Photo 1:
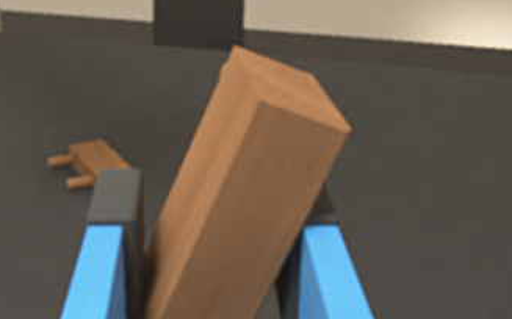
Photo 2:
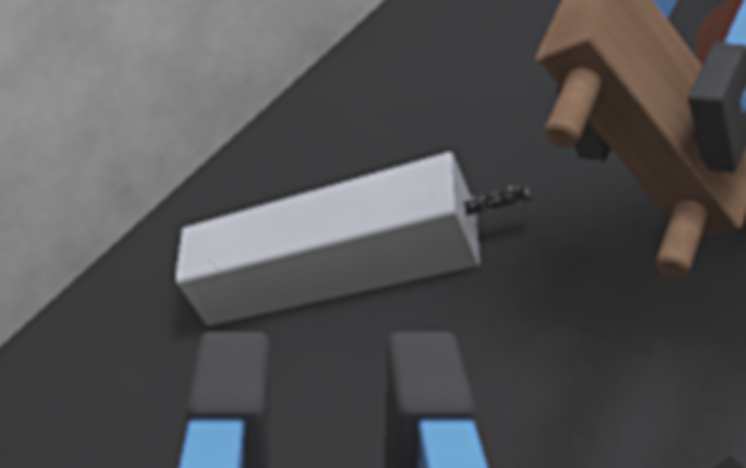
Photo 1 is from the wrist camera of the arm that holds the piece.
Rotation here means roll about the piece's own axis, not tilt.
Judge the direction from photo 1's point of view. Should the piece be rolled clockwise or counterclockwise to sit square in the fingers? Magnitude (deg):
Counterclockwise, 22°
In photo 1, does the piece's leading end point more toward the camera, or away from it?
Away
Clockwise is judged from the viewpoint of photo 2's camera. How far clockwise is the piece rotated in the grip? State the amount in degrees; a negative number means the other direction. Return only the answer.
-22
